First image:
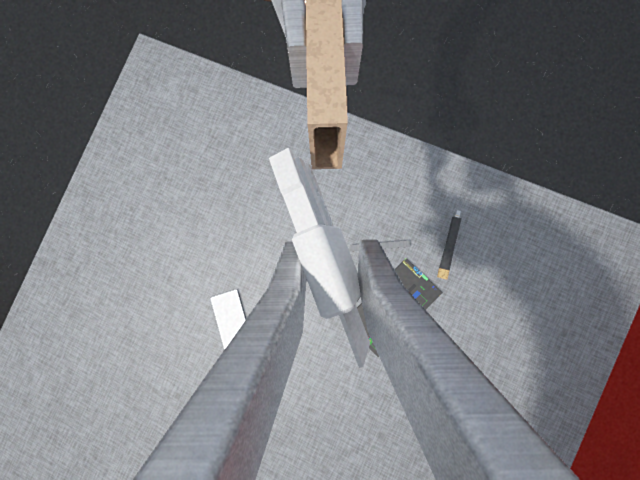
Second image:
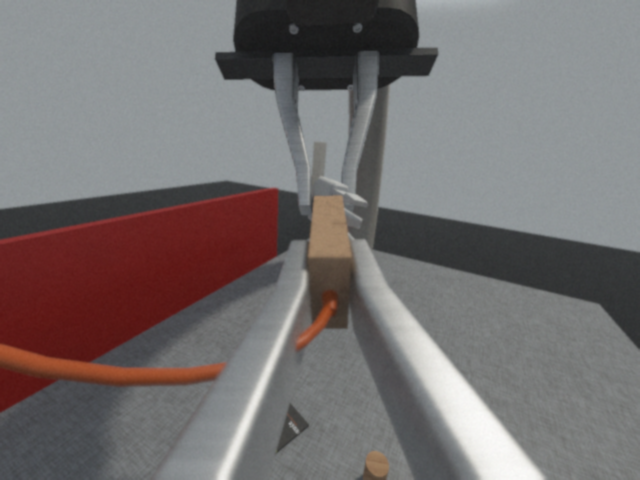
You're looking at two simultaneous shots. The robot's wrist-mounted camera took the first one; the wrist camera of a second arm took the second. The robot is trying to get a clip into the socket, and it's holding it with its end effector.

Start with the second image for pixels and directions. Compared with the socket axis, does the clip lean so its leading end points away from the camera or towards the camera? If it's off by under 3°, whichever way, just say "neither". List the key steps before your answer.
Leading end at (354, 223)
10 mm back along its center line: (345, 216)
If it were straight, that would be at (352, 213)
The difference has a component of 1.7 px away from the camera
At about 2.03 px/mm, that's 1.7 / 2.03 = 0.8 mm
Its rear end leans asin(0.8 / 10) = 5° that way, so its leading end points towards the camera
So: towards
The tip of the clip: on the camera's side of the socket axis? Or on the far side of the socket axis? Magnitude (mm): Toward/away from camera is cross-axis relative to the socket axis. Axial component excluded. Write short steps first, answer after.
The second image: leading end at (354, 223), socket at (328, 225)
The first image: leading end at (291, 161), socket at (327, 149)
Let g be the gap along the axis, d the offset away from the second image's camera, and s the offset to the right in the second image
s ≈ 10.9 mm
In the second image it looks 0.6 mm out along the axis: 0.45 g - 0.89 d + 0.1 s = 0.6
In the first image it looks 3.2 mm out along the axis: 0.85 g + 0.52 d - 0.08 s = 3.2
Solving: g = 3.4 mm, d = 2.3 mm
So: 2.3 mm to the far side
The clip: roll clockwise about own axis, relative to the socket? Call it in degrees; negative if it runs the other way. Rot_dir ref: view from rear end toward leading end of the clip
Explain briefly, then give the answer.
Across its leading end, its midline runs from (348, 243) to (361, 201)
Matched to the socket, that would run from (354, 243) to (355, 200)
So it's rolled about 18° counterclockwise
So: -18
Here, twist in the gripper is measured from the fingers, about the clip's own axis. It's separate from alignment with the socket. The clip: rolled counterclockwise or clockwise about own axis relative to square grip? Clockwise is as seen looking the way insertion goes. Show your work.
Across its leading end, its midline runs from (348, 243) to (361, 201)
Square in the fingers, that would run from (354, 243) to (355, 200)
So it's rolled about 17° counterclockwise
So: counterclockwise
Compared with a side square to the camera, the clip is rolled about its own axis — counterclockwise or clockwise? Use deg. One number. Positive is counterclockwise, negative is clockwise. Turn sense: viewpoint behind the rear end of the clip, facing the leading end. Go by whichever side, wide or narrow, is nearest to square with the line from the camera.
-20
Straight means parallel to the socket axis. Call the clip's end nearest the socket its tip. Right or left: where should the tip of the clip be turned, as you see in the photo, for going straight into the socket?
left
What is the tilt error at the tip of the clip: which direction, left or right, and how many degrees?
Right, 20°
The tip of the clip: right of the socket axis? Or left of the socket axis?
right
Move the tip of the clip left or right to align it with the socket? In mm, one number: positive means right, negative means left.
-10.9
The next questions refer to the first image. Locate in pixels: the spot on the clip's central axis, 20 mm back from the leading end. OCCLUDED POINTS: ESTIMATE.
(314, 221)
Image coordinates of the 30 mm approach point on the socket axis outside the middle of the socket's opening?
(329, 244)
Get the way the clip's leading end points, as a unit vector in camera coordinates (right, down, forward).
[-0.36, -0.93, 0.09]
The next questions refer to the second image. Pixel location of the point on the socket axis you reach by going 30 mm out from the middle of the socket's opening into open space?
(327, 198)
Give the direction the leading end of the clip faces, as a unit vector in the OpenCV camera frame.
[0.32, 0.35, -0.88]
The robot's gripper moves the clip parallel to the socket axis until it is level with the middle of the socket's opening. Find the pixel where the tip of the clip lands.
(355, 226)
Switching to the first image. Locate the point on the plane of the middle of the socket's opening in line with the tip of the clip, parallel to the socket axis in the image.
(291, 152)
